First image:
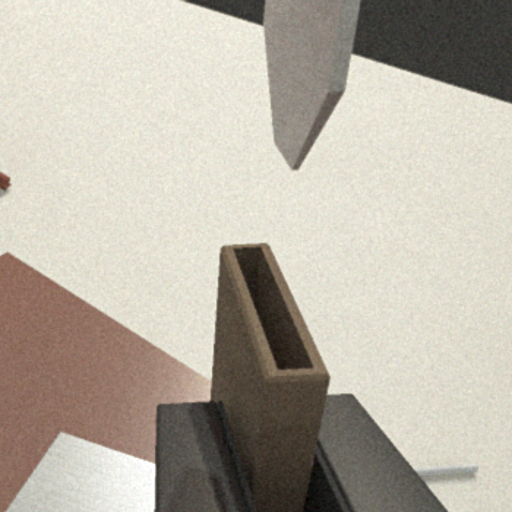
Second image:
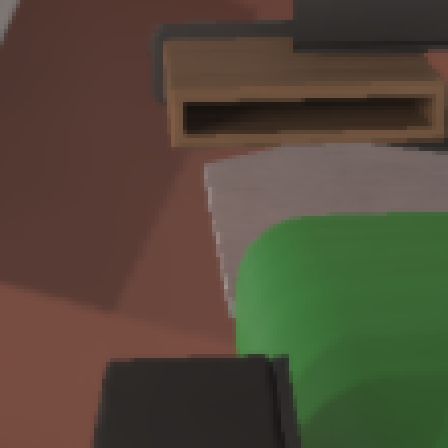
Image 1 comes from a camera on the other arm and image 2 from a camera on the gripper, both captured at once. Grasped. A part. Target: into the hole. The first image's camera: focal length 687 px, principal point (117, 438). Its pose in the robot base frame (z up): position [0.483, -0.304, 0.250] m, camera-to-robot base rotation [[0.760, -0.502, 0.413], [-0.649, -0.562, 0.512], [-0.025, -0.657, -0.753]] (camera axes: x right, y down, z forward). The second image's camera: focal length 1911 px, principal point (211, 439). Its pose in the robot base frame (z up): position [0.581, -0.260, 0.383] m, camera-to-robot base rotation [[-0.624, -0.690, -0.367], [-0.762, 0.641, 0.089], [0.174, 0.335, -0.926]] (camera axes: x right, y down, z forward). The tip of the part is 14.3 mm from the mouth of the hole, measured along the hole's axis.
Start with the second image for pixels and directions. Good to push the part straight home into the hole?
Yes. It's lined up and straight, so guide it straight in.
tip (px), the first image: (285, 155)
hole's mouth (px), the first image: (268, 300)
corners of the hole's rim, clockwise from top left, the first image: (232, 248), (260, 246), (314, 368), (277, 370)
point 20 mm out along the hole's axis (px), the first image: (294, 84)
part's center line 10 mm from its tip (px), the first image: (301, 24)
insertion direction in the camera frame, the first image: [0.04, 0.75, 0.66]
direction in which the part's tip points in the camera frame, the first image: [0.04, 0.75, 0.66]
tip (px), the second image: (324, 146)
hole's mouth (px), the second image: (309, 115)
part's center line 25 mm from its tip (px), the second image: (357, 215)
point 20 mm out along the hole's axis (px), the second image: (331, 160)
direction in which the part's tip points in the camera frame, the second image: [-0.04, -0.35, 0.94]
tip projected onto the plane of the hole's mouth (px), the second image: (309, 115)
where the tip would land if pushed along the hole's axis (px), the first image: (268, 300)
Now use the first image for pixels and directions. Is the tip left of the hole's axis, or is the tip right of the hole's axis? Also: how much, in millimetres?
0 mm
